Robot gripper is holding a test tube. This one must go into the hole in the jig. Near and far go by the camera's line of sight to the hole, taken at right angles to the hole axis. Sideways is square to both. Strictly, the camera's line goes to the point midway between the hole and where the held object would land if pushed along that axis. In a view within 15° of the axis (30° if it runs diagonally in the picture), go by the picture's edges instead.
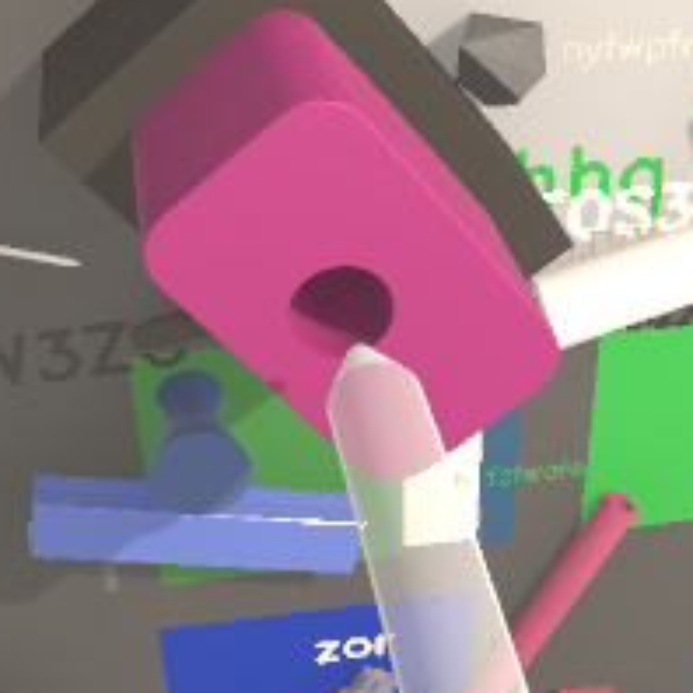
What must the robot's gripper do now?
It's lined up and straight, so push it straight in.
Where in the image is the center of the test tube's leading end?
(359, 354)
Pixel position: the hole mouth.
(341, 313)
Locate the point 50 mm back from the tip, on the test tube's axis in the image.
(415, 533)
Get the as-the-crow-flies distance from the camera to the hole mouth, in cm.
25.7 cm
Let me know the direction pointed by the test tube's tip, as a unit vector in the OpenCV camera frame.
[-0.04, -0.67, 0.74]
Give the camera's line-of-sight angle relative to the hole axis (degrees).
33.0°
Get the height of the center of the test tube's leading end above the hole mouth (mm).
14.2 mm
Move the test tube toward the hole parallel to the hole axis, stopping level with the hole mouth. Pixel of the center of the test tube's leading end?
(346, 313)
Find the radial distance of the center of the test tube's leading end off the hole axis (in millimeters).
1.0 mm
